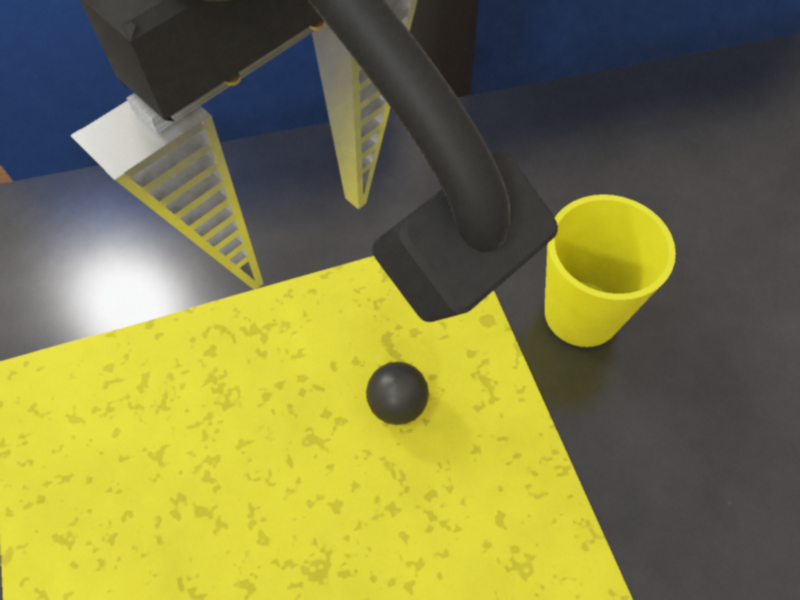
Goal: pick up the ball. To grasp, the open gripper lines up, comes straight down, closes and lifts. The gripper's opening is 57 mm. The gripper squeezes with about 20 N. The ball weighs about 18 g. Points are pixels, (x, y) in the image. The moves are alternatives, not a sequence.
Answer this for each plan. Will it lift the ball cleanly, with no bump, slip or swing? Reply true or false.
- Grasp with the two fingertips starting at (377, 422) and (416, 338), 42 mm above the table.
false
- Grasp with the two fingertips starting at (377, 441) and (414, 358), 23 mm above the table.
true
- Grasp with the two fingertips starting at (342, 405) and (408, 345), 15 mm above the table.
false
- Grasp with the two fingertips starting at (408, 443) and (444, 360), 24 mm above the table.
false
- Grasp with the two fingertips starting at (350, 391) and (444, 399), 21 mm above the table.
true
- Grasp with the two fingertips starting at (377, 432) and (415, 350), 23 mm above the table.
true
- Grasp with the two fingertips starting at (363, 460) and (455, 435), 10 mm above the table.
false
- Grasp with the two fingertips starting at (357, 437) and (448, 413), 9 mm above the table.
false
